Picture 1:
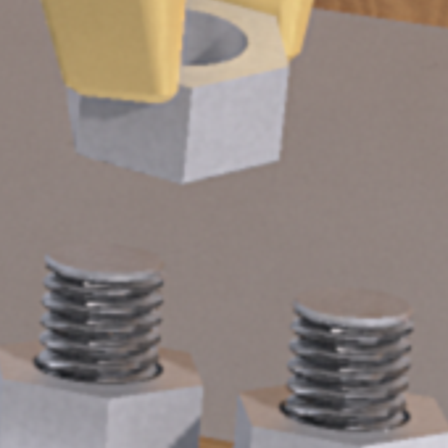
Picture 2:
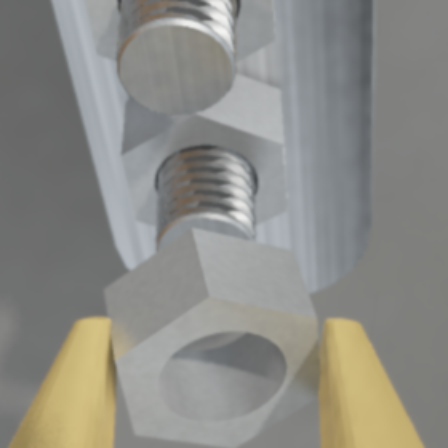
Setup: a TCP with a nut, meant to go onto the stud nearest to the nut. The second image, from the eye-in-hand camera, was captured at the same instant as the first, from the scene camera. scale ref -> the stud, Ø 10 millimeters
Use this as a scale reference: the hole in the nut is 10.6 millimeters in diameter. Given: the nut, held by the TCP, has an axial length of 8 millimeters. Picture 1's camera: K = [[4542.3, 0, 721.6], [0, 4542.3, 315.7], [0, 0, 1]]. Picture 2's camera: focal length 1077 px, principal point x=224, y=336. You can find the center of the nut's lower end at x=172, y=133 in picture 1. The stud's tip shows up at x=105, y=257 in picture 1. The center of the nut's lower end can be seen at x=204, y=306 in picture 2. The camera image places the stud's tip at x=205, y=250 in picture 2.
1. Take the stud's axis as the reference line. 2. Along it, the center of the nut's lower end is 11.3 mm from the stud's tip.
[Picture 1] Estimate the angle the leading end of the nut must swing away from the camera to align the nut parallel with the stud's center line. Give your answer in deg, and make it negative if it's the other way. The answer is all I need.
-13
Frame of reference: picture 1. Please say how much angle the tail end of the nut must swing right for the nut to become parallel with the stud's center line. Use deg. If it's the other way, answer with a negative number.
-1
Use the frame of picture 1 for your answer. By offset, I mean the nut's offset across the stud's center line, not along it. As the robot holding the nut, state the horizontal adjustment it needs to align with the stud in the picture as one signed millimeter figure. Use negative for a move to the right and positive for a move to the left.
+5 mm
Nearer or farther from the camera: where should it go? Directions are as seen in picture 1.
farther
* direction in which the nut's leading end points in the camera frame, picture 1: [-0.14, 0.88, 0.46]
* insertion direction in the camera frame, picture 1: [-0.10, 0.96, 0.26]
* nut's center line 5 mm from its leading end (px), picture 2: x=215, y=347
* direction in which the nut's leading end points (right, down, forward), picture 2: [-0.18, -0.70, 0.69]
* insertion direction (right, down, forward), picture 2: [0.00, -0.79, 0.61]
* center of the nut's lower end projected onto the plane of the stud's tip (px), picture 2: x=206, y=211
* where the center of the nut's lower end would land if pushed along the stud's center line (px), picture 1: x=162, y=270
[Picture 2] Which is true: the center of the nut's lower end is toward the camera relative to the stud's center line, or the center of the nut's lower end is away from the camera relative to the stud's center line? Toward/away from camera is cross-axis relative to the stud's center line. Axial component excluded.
toward
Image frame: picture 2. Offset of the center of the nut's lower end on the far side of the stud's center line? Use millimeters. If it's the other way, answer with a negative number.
-5
